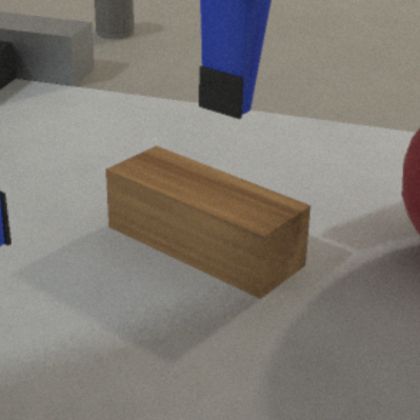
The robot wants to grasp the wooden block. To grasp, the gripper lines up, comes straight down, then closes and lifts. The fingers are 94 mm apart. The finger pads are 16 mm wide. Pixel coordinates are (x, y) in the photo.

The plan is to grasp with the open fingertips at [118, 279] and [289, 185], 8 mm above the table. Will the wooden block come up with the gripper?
Yes
